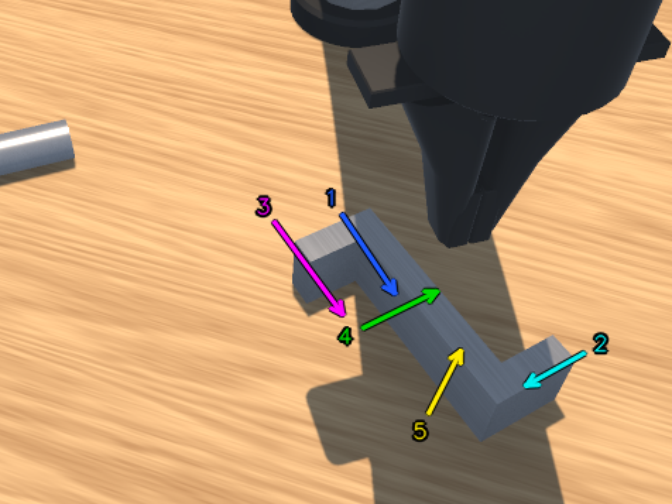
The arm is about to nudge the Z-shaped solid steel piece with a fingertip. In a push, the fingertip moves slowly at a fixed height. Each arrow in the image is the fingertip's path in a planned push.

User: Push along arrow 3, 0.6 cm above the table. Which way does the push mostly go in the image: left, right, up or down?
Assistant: down

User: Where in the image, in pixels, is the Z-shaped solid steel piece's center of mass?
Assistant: [422, 318]

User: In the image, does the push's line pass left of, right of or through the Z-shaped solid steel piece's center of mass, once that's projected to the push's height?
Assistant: Left of it

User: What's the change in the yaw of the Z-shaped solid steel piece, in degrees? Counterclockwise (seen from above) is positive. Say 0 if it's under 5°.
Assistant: 10
